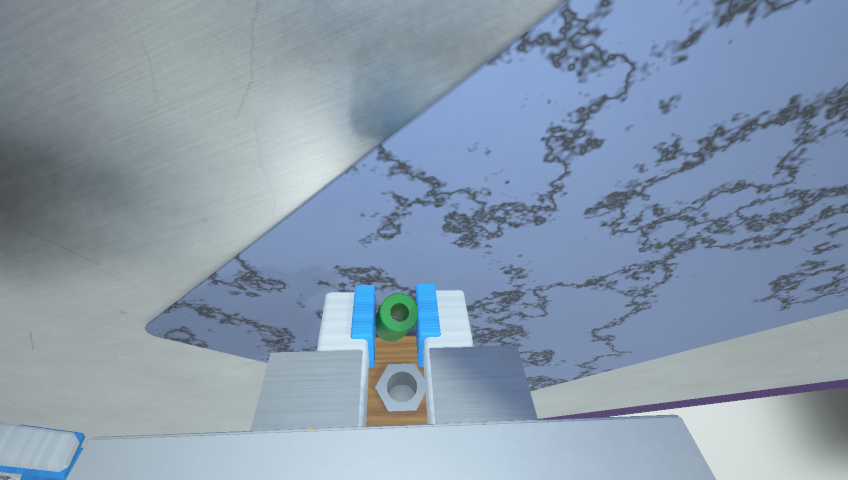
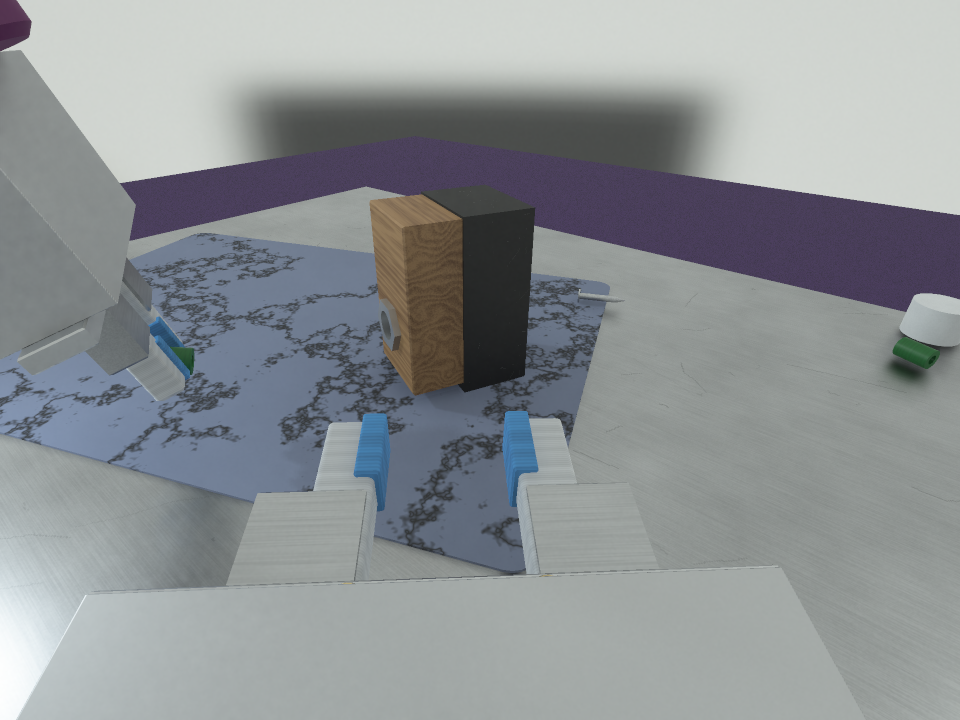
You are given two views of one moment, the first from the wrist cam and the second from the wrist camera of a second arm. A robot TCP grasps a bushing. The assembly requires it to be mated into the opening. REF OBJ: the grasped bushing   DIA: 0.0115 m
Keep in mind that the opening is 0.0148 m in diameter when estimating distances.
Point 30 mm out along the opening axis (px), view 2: (324, 338)
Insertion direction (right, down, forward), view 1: [-0.05, 0.56, 0.83]
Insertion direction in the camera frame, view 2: [0.89, -0.23, 0.39]
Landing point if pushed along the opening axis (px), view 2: (387, 321)
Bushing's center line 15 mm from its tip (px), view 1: (398, 314)
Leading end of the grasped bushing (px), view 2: (192, 361)
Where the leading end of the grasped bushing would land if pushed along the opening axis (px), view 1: (393, 395)
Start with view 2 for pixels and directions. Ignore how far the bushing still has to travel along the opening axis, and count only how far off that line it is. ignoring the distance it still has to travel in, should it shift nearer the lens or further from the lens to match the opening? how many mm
further from the lens, 5.7 mm
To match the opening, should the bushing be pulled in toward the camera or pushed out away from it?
Pushed out
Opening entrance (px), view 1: (401, 386)
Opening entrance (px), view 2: (385, 325)
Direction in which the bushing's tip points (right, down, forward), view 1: [-0.21, 0.36, 0.91]
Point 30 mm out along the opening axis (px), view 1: (402, 366)
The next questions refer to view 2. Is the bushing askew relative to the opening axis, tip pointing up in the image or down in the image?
Down
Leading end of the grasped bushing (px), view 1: (390, 323)
